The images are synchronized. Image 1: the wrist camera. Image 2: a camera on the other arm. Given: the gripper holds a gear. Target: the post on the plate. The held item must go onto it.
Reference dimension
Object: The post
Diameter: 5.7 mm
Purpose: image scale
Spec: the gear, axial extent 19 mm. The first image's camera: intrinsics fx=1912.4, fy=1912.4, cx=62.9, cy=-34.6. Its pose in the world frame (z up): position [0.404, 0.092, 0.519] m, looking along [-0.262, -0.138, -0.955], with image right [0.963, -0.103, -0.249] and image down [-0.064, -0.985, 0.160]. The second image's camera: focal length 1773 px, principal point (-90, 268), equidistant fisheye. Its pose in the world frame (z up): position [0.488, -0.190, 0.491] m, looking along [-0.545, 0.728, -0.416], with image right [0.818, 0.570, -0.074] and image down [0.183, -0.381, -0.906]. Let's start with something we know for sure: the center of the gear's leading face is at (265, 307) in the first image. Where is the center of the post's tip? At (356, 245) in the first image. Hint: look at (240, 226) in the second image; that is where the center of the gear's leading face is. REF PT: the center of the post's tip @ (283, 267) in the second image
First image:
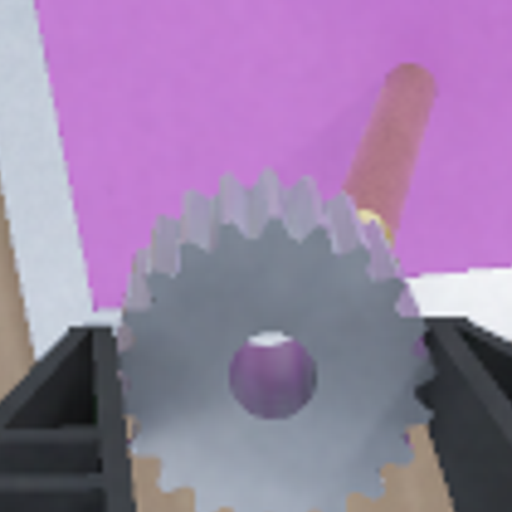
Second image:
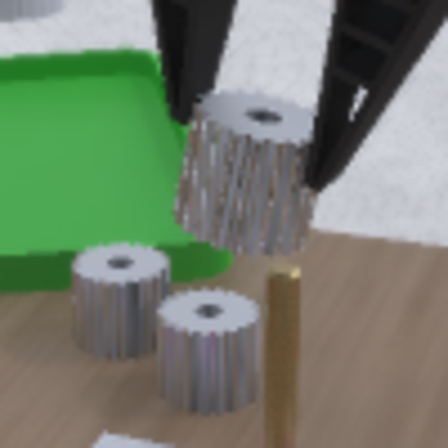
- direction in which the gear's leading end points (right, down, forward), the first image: [0.08, -0.07, 0.99]
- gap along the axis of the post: 7.0 mm

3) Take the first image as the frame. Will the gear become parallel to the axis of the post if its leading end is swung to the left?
no

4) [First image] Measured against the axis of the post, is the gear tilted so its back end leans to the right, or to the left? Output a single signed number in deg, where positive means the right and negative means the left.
7

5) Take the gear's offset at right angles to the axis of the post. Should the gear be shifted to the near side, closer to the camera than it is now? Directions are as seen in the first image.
Yes

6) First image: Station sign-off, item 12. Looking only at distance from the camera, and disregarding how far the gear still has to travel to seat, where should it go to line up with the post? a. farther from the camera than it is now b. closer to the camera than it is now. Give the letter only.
b

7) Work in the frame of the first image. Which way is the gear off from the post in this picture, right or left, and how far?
Left, 4.7 mm

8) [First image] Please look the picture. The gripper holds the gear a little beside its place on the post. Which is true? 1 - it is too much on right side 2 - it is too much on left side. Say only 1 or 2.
2
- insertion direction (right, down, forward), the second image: [0.07, 0.91, 0.42]

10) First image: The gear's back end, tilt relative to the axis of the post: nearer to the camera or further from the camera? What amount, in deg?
8° nearer

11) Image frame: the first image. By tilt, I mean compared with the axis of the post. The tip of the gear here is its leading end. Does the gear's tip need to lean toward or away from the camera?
It needs to lean toward the camera.
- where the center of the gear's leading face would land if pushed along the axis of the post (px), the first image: (278, 279)
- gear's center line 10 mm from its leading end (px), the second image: (252, 169)
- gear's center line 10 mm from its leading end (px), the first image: (269, 342)
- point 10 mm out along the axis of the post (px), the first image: (342, 285)
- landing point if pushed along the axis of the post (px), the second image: (240, 266)

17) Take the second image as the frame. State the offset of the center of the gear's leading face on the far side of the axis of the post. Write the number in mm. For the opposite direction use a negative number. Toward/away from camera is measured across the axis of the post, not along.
0.3

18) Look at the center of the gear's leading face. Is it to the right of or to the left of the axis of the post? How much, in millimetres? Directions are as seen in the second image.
7.0 mm left

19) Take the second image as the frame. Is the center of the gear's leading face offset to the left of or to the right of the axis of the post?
left
